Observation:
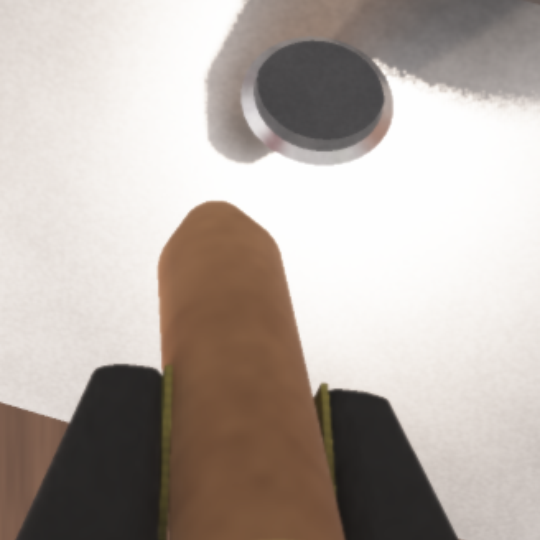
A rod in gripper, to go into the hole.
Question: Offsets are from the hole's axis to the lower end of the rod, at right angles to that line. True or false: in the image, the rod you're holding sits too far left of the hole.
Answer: True
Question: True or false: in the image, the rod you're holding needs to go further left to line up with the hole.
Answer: False
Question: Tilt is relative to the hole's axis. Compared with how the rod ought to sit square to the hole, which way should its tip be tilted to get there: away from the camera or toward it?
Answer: Toward it
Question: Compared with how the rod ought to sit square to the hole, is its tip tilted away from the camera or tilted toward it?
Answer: Away from the camera
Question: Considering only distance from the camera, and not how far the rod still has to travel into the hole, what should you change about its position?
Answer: Move it closer to the camera
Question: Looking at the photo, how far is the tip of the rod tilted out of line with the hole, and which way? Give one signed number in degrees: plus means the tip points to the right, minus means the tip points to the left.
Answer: -13°
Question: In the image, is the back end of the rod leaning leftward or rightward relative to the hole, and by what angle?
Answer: Rightward, 13°
